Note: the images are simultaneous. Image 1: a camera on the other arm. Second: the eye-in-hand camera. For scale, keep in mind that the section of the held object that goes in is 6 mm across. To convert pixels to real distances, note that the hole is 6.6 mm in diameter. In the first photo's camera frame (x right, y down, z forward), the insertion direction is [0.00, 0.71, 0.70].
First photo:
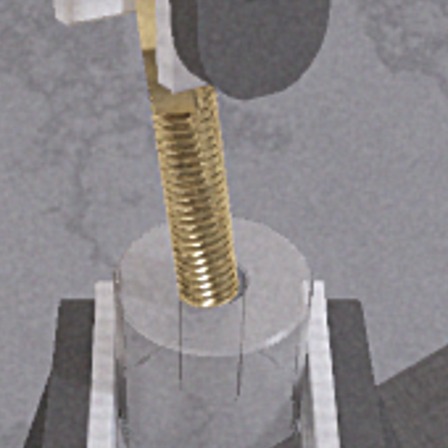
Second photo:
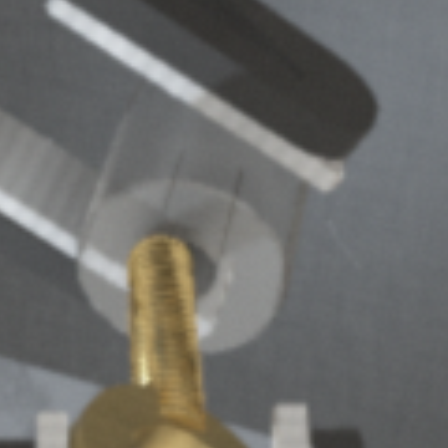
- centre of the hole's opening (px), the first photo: (213, 278)
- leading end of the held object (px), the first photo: (209, 291)
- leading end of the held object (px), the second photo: (159, 260)
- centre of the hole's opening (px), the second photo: (180, 272)
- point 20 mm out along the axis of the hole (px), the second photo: (139, 417)
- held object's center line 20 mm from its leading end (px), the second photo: (168, 405)
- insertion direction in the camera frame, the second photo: [0.22, -0.65, 0.73]
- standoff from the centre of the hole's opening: 0.7 mm
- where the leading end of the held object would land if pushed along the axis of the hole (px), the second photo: (160, 256)
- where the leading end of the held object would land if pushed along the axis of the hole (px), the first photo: (208, 296)
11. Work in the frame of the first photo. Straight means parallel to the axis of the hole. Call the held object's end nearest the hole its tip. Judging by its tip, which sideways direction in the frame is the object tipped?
Right
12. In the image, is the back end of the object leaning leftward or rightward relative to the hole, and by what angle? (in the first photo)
Leftward, 7°
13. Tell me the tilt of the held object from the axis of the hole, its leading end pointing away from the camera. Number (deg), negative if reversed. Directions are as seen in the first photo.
-10
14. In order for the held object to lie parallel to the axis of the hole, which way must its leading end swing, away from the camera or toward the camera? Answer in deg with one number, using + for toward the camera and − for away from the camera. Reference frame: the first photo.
-10
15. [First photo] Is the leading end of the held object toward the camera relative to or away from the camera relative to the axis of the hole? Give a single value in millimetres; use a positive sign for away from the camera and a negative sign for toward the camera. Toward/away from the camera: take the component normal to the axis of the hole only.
-2.5
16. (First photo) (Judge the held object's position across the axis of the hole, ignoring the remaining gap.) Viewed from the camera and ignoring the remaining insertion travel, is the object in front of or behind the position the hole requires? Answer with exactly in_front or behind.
in_front
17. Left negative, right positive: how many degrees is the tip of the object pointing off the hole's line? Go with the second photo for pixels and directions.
-12°
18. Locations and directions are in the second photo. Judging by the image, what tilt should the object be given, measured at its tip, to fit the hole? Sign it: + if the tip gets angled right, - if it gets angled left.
12°
